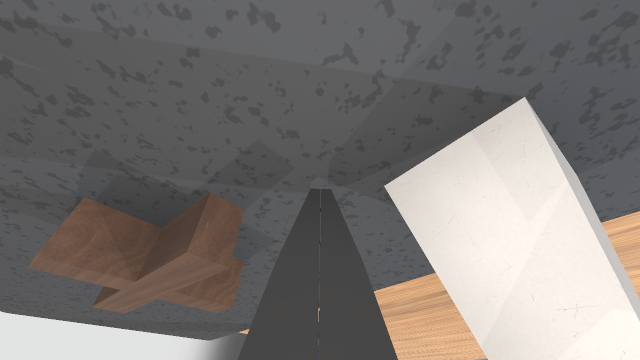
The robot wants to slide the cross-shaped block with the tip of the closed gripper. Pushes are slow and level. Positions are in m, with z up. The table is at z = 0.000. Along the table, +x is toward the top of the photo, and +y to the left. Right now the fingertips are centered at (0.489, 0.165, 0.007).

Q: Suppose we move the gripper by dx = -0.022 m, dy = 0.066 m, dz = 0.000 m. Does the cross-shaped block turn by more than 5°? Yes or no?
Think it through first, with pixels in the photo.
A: The push goes from (320, 198) to (190, 223).
In the photo, it goes mostly left.
The center of mass is at (160, 263). Projected to the push's height, it's at (166, 250).
The push's line passes above the center of mass.
Pushing left, above the center of mass, turns it counterclockwise.
Answer: Yes

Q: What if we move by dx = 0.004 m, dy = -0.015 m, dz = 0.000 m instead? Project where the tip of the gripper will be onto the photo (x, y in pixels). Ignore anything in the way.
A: (356, 192)

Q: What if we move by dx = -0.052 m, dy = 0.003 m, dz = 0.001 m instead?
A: (314, 252)

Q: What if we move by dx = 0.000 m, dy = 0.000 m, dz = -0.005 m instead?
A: (320, 189)

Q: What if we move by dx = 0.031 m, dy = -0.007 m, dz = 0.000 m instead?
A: (339, 142)

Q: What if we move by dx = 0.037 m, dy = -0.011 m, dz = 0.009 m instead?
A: (358, 146)
